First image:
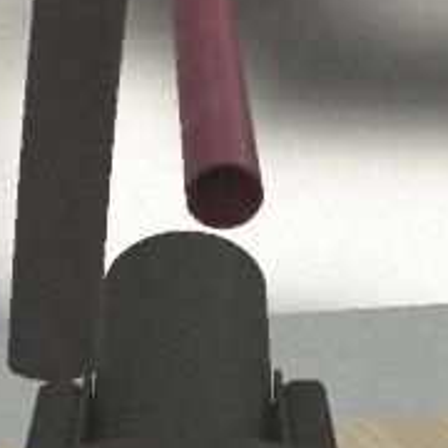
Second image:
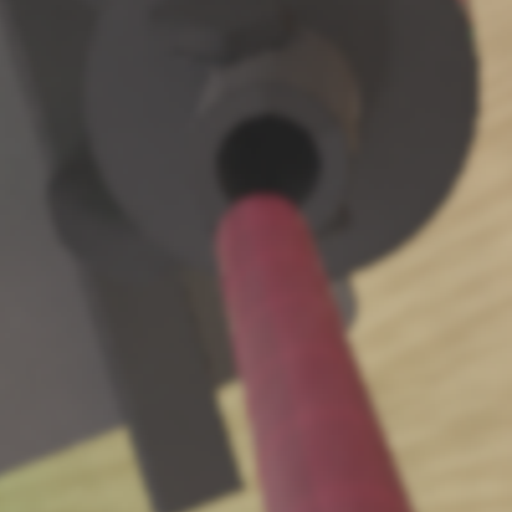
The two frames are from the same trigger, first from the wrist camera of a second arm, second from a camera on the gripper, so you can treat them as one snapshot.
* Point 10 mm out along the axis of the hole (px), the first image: x=185, y=220
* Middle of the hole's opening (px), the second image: x=268, y=165
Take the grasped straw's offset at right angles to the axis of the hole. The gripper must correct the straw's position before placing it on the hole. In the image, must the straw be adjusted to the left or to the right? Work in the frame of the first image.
To the left
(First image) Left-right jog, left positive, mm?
3.9 mm
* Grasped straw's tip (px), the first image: x=224, y=196
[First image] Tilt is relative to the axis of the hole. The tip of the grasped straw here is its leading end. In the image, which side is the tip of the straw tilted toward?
Right
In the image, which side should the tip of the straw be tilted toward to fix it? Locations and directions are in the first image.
Left
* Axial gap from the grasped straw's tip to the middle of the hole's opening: 12.5 mm
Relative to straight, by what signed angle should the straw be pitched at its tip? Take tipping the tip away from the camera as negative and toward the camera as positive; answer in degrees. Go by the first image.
-6°
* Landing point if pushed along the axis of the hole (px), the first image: x=226, y=282
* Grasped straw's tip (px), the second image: x=263, y=242
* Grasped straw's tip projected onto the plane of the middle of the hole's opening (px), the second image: x=269, y=209
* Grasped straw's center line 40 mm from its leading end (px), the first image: x=204, y=21
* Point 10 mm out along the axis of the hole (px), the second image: x=263, y=190
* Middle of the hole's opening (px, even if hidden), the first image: x=184, y=290
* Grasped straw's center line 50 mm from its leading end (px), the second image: x=295, y=357
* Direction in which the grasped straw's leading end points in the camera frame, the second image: [-0.15, 0.00, 0.99]
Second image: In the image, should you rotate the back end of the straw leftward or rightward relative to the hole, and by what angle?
Leftward, 5°
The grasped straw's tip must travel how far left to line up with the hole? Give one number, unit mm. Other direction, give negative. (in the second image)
0.1
